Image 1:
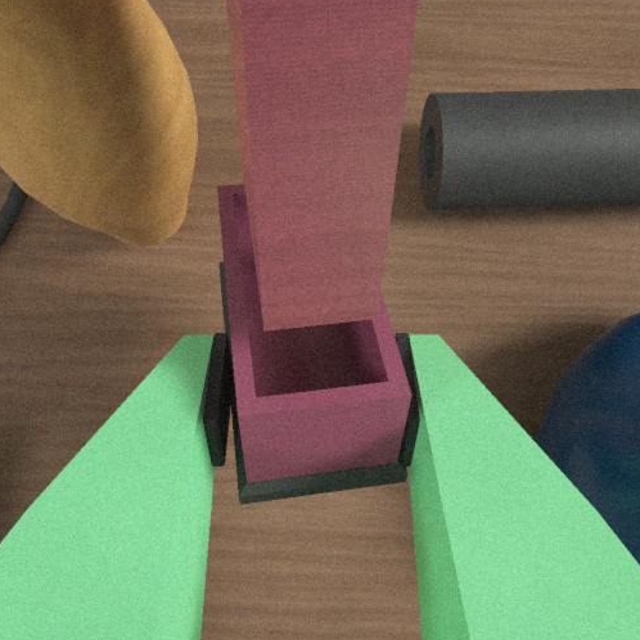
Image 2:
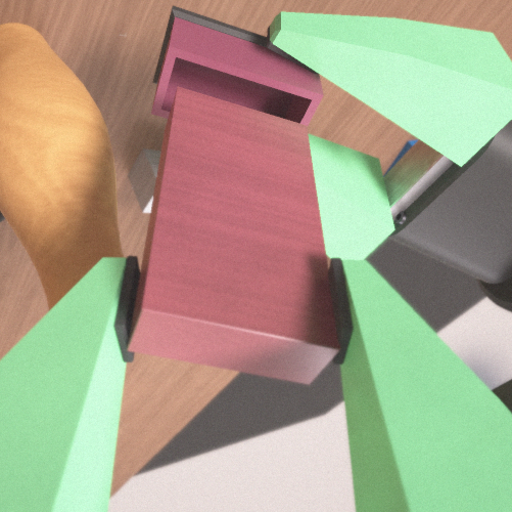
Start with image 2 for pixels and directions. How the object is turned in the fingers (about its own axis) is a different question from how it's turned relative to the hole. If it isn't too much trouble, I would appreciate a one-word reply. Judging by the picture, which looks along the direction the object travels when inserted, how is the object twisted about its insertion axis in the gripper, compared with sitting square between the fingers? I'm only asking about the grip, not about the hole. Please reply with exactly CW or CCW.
CW
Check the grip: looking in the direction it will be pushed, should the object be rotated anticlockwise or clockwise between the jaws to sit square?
It should be rotated anticlockwise between the jaws.
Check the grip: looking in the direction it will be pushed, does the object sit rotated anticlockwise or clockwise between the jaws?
It sits rotated clockwise between the jaws.
